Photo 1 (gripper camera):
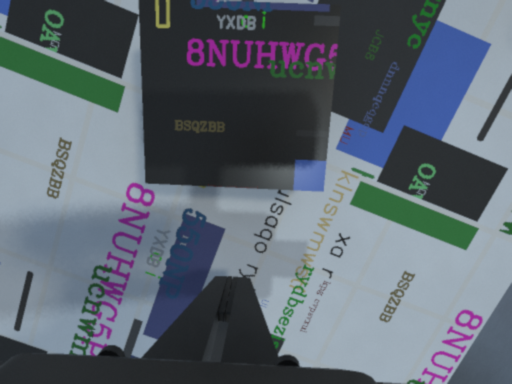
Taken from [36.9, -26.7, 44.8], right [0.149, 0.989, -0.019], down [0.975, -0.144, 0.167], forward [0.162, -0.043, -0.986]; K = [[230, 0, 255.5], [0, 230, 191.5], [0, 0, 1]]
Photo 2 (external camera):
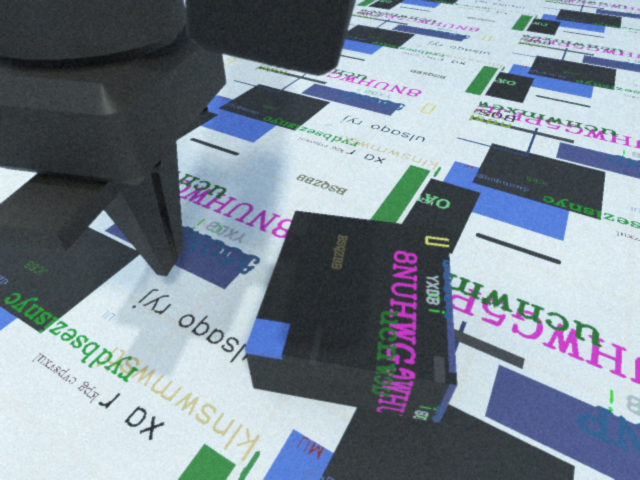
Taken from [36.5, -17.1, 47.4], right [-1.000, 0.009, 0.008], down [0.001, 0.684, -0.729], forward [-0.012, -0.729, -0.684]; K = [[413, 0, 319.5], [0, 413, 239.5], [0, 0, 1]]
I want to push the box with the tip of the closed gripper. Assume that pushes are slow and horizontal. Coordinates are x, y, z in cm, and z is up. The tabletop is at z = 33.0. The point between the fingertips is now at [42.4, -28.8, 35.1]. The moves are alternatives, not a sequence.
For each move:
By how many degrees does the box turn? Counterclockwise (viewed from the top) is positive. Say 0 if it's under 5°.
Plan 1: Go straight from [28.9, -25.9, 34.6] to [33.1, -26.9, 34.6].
0
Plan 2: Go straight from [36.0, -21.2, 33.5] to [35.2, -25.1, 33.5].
0
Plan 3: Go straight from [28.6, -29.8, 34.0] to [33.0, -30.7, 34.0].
20
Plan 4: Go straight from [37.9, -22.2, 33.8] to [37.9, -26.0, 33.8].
-24
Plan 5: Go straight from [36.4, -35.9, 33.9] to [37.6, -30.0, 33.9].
21
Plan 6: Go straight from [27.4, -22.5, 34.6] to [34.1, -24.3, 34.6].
-15
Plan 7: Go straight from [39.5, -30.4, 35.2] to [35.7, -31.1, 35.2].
-19
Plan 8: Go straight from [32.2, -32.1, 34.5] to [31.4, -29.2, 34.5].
-23
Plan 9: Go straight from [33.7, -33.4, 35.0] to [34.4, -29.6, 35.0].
0
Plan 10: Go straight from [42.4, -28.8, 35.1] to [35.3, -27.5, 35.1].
0
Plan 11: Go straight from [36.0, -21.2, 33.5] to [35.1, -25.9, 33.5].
0
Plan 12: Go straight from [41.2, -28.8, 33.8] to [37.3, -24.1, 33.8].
23
